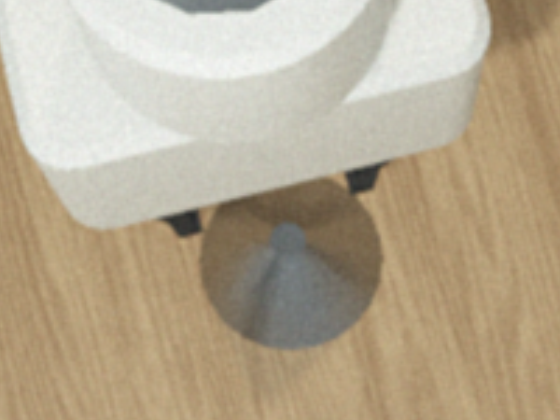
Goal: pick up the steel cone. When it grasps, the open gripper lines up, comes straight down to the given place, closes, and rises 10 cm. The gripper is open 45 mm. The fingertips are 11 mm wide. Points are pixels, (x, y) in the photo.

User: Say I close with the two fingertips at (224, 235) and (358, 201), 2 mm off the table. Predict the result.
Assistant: A finger hits the steel cone on the way in.
